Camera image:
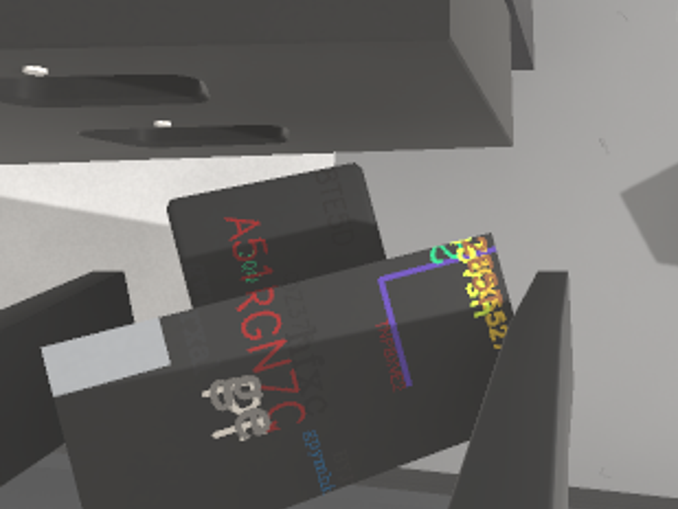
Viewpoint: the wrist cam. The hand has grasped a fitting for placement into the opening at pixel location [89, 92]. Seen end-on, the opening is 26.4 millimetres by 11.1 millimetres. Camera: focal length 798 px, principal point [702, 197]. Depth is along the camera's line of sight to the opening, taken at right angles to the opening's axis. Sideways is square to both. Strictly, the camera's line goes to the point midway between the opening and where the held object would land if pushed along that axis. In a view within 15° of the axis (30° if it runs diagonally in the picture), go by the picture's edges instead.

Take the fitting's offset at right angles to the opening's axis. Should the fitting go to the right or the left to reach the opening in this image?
The left
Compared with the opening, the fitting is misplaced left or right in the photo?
Right
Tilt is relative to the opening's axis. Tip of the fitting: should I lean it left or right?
Right.
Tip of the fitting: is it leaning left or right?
Left.
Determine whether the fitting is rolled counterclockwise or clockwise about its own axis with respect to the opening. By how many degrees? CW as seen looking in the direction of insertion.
clockwise, 19°
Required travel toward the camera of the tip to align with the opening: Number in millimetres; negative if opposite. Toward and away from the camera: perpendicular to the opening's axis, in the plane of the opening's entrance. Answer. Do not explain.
6.0
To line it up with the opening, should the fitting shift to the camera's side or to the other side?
the camera's side
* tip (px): [268, 184]
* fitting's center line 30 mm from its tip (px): [325, 398]
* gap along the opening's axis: 9.5 mm
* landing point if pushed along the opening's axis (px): [269, 116]
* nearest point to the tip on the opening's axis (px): [86, 171]
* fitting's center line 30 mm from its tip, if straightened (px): [265, 411]
